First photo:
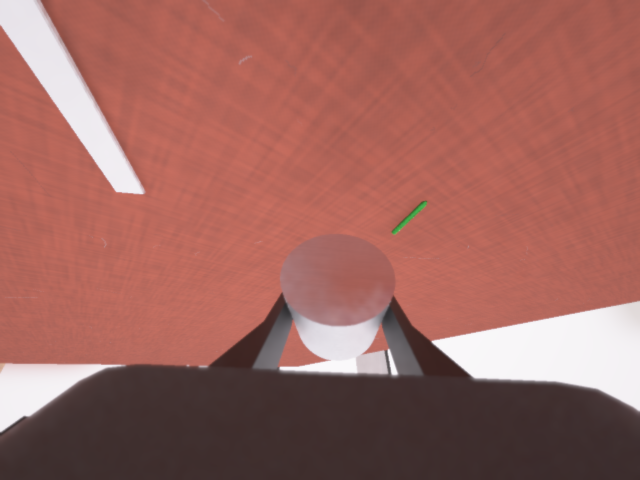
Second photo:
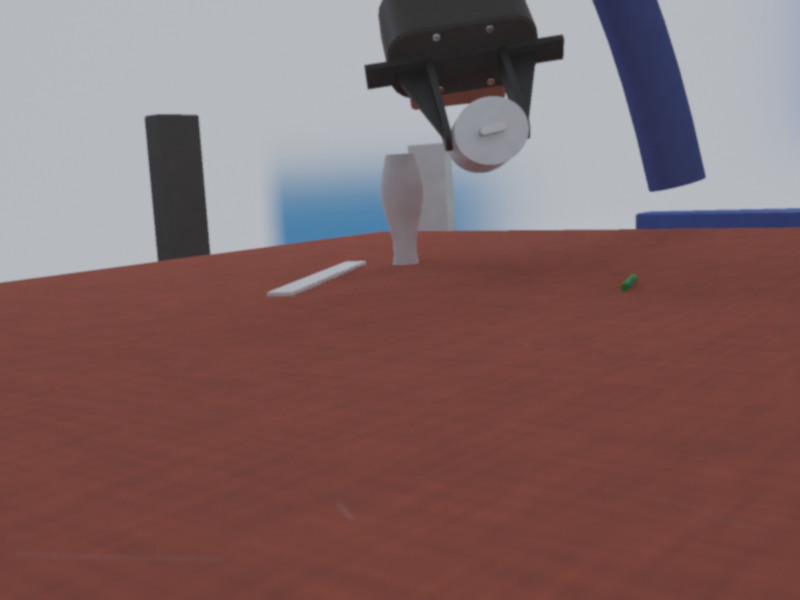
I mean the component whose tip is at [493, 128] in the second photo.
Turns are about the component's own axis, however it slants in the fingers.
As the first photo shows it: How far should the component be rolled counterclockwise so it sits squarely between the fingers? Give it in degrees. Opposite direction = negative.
+4
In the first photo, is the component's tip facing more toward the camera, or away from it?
away
